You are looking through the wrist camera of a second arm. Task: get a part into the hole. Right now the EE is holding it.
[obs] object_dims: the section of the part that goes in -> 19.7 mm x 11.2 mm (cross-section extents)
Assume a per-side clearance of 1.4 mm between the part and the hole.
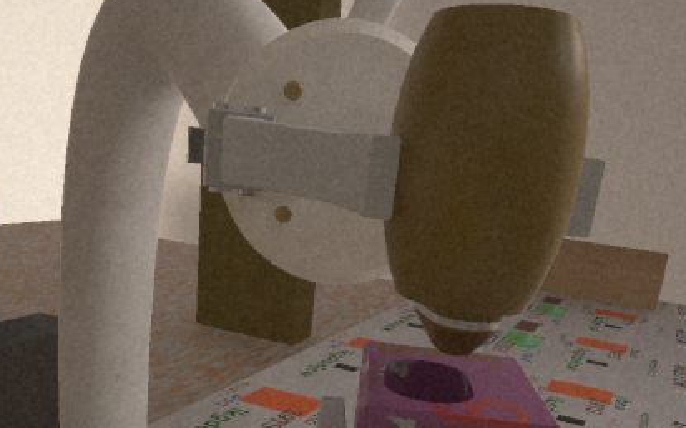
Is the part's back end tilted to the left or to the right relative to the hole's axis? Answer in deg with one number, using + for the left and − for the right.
0
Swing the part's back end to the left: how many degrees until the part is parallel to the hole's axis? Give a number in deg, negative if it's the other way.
0
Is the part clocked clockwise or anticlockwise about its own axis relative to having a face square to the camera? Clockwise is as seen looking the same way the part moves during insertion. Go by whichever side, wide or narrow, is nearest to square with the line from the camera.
anticlockwise
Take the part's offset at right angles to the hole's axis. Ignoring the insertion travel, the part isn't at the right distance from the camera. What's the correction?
Bring it closer to the camera.
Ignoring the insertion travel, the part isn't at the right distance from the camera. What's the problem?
It's too far from the camera.
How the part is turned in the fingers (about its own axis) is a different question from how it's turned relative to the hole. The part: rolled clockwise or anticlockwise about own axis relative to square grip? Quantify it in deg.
0 degrees
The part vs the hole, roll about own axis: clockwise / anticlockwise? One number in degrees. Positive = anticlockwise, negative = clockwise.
14
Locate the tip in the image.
[450, 348]
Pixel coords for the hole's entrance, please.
[427, 379]
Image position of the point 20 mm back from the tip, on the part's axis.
[470, 225]
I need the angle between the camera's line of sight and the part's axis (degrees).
76
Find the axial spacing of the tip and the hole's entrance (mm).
3.8
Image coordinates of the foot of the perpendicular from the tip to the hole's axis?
[430, 356]
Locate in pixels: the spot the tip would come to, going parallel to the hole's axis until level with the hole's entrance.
[446, 370]
